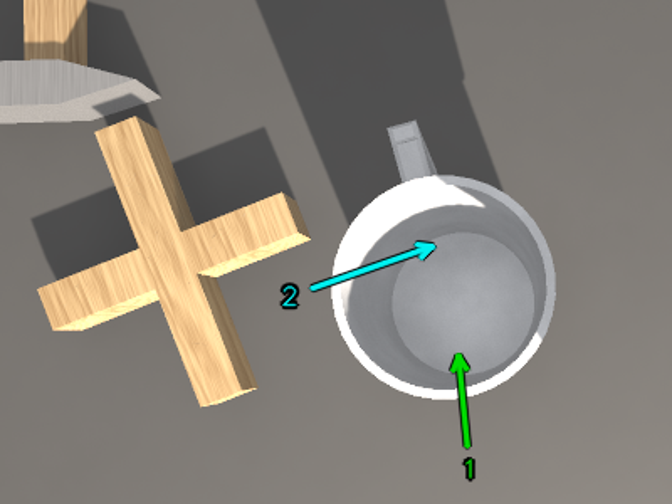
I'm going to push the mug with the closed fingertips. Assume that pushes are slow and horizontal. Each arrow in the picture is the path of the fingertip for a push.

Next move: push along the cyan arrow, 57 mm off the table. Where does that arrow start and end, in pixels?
From [312, 288] to [432, 246]

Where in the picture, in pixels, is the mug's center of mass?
[453, 286]

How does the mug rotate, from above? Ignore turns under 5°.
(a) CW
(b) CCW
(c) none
a
